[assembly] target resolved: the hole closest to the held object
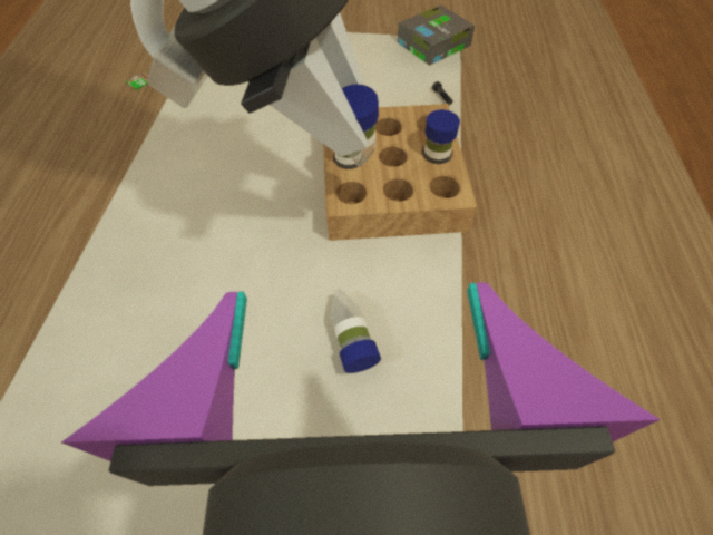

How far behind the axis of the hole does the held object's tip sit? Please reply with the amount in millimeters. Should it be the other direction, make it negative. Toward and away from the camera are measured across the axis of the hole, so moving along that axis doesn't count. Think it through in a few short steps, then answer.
Tip at [360, 163], hole at [351, 191]
Gap along the axis ≈ 34.9 mm
Pushed straight in, it lands at [360, 200]
Its miss has a component of 9.3 px toward the viewer
Scale that way ≈ 1.07 px/mm
Offset = 9.3 / 1.07 = 8.7 mm
Answer: -8.7
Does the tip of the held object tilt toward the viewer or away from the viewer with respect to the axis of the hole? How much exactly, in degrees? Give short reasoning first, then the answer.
Tip at [360, 163]
50 mm back along its center line: [356, 105]
If it were straight, that would be at [360, 94]
The difference has a component of 9.4 px toward the viewer
At about 1.2 px/mm, that's 9.4 / 1.2 = 7.8 mm
Its rear end leans asin(7.8 / 50) = 9° that way, so its tip points away from the viewer
Answer: 9° away
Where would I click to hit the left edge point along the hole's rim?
[336, 191]
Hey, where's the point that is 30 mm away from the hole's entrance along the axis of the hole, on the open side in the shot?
[350, 159]
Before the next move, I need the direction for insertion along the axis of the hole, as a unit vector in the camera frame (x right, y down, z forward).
[0.01, 0.53, 0.85]
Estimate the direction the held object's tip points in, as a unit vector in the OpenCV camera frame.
[0.05, 0.39, 0.92]
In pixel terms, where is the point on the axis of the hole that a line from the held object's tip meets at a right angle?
[350, 154]
